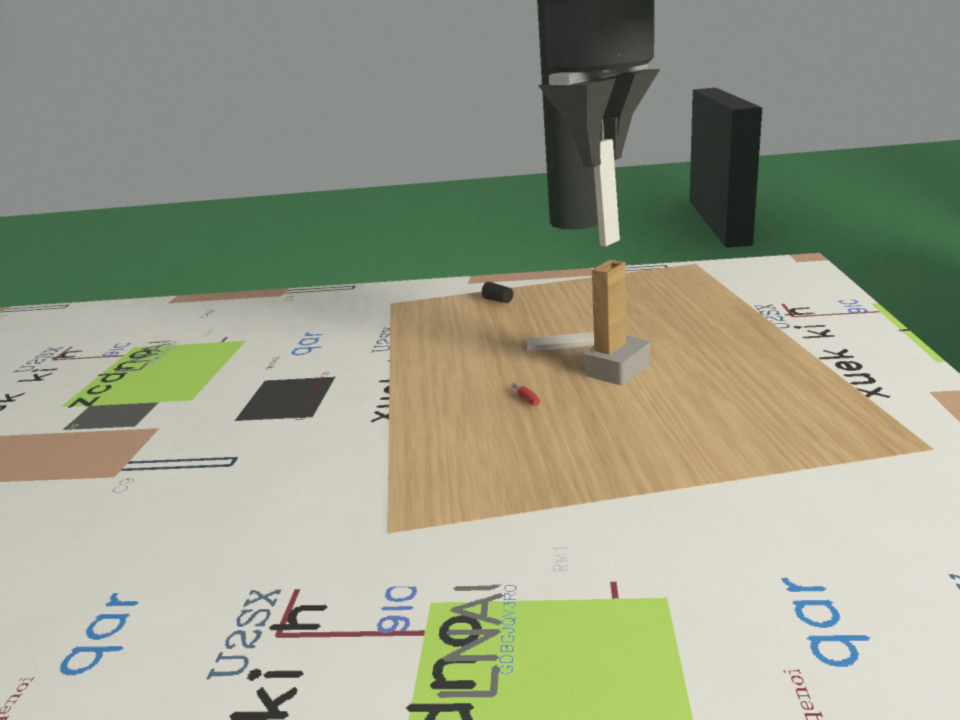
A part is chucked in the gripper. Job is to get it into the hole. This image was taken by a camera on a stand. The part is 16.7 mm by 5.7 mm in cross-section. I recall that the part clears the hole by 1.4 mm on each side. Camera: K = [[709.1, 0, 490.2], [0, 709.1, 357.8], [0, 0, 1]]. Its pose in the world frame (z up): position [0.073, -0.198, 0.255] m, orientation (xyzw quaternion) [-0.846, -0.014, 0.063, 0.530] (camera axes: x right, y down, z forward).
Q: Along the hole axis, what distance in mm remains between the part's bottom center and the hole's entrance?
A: 17 mm
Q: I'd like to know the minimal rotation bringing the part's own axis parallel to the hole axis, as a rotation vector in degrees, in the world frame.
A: [2, 3, 0]
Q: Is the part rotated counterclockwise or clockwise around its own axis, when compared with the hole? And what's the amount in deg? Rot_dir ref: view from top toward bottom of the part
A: 4° clockwise
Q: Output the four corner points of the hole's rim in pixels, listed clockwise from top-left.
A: [596, 269], [610, 261], [620, 262], [606, 270]
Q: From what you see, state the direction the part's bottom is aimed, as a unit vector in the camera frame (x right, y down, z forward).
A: [0.14, 0.91, 0.39]
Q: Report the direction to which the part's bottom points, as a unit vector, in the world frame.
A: [0.05, -0.04, -1.00]
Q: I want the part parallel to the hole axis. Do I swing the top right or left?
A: right
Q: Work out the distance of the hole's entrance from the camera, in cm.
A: 52.9 cm
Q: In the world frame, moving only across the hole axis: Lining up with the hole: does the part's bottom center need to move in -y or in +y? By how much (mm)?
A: Can't tell exactly from this view: somewhere between 7 mm -y and 3 mm +y. A closer look or another angle would help.
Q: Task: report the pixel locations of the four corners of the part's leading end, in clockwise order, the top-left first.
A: [601, 246], [613, 240], [618, 240], [606, 246]
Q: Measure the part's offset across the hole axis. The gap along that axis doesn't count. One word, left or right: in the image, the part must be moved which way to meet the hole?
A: left
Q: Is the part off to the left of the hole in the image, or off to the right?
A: It's off to the right.
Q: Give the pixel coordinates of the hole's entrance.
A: [608, 265]
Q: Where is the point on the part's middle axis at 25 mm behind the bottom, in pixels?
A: [607, 208]
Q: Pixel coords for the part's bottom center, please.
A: [609, 243]
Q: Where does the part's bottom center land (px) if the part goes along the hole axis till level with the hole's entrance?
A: [610, 266]
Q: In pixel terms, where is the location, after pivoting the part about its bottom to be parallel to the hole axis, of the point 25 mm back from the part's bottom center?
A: [609, 208]
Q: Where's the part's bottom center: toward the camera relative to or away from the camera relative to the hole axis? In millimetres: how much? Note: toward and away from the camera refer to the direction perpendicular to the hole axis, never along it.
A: Unclear from this view: probably between 8 mm toward and 2 mm away. I'd look again from closer, or from another side.
